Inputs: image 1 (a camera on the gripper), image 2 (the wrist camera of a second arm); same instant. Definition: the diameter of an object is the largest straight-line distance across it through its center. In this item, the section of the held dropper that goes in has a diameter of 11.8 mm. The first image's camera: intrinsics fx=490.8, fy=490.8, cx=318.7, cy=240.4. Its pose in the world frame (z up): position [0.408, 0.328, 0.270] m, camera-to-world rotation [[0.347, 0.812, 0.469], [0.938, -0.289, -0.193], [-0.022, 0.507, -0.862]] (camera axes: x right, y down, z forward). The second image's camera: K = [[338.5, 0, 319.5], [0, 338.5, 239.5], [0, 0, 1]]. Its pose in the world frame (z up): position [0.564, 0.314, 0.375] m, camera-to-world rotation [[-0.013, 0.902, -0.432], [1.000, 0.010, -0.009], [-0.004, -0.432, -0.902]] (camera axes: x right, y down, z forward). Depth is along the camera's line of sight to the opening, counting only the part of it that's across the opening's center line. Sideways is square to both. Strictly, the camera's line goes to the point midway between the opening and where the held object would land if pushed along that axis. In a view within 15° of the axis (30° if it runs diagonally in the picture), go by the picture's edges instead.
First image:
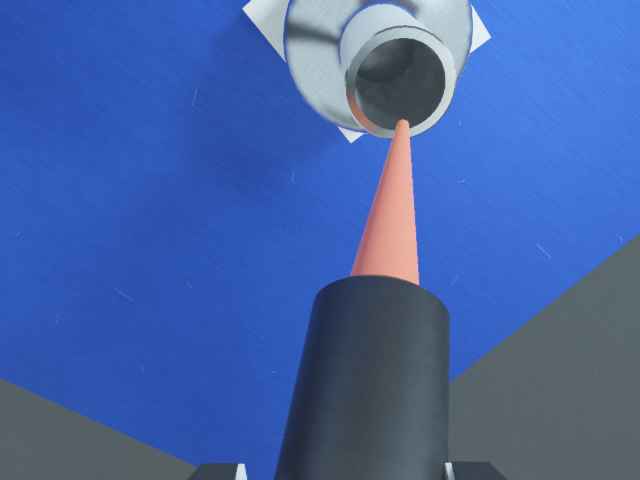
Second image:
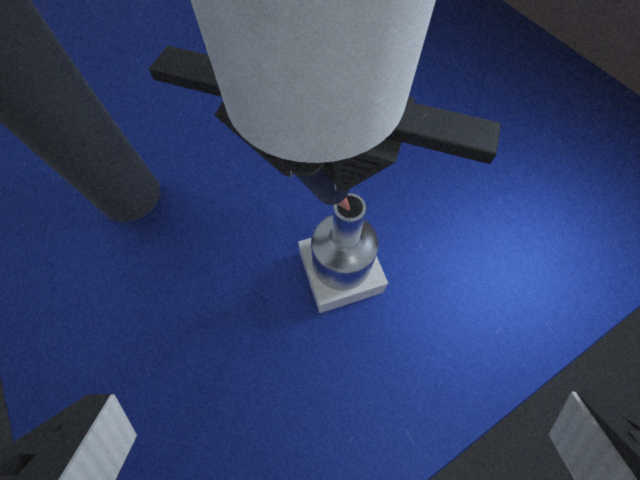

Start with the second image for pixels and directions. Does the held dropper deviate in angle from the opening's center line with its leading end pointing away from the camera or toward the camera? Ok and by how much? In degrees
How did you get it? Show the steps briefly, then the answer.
Leading end at [348, 208]
50 mm back along its center line: [330, 185]
If it were straight, that would be at [354, 163]
The difference has a component of 21.6 px toward the camera
At about 1.46 px/mm, that's 21.6 / 1.46 = 14.8 mm
Its tail end leans asin(14.8 / 50) = 17° that way, so its leading end points away from the camera
Answer: 17° away

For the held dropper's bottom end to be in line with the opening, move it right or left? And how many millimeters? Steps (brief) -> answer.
Leading end at [348, 208], opening at [349, 206]
Gap along the axis ≈ 6.8 mm
Pushed straight in, it lands at [347, 213]
Its miss has a component of 1.3 px left
Scale that way ≈ 1.39 px/mm
Offset = 1.3 / 1.39 = 0.9 mm
Answer: 0.9 mm right

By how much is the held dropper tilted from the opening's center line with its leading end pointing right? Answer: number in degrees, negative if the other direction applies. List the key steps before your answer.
Leading end at [348, 208]
50 mm back along its center line: [330, 185]
If it were straight, that would be at [354, 163]
The difference has a component of 20.1 px left
At about 1.78 px/mm, that's 20.1 / 1.78 = 11.3 mm
Its tail end leans asin(11.3 / 50) = 13° that way, so its leading end points right
Answer: +13

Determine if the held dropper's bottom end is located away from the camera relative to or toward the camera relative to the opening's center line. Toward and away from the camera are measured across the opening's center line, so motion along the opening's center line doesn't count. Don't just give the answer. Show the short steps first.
The second image: leading end at [348, 208], opening at [349, 206]
The first image: leading end at [402, 124], opening at [399, 86]
Let g be the gap along the axis, d the offset away from the second image's camera, and s the offset to the right in the second image
s ≈ -1.0 mm
In the second image it looks -1.6 mm out along the axis: 0.52 g + 0.85 d = -1.6
In the first image it looks 7.0 mm out along the axis: 0.26 g - 0.91 d + 0.32 s = 7.0
Solving: g = 6.9 mm, d = -6.1 mm
Answer: toward
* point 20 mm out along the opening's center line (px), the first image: [413, 112]
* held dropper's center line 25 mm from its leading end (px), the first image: [392, 211]
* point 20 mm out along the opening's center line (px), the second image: [352, 191]
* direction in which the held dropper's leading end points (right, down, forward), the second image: [0.27, 0.17, 0.95]
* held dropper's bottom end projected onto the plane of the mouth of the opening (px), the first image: [399, 114]
